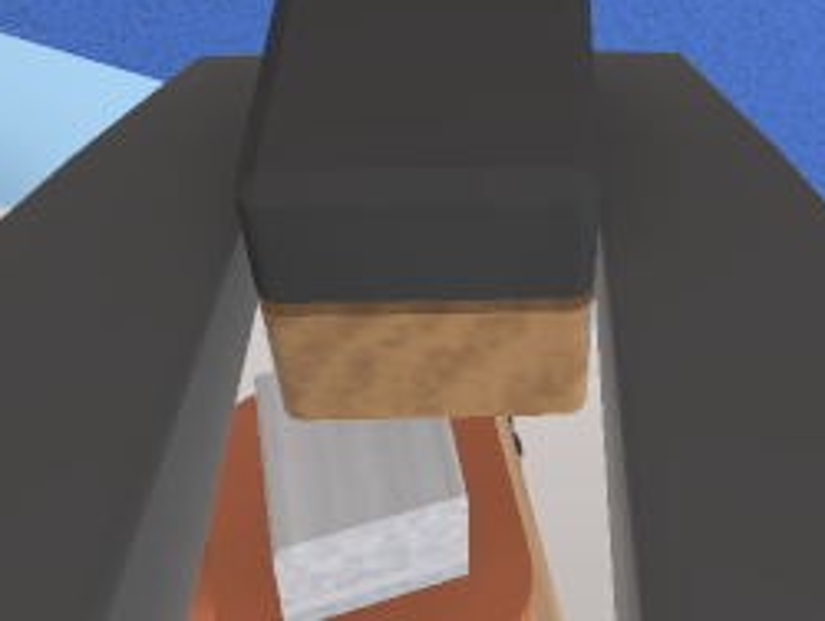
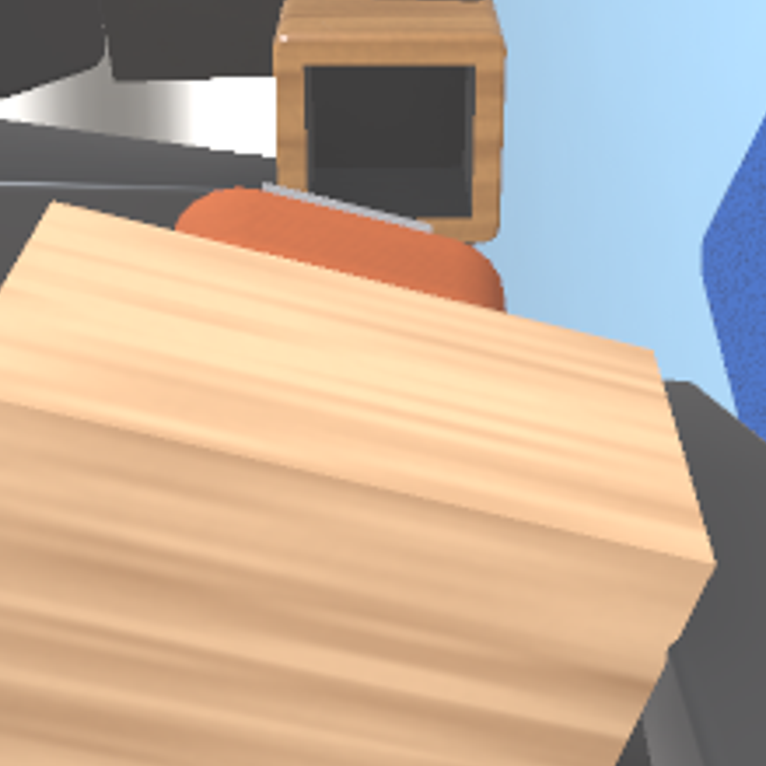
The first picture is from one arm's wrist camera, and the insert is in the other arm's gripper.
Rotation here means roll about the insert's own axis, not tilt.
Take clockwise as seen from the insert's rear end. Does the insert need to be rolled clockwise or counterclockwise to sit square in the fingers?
counterclockwise
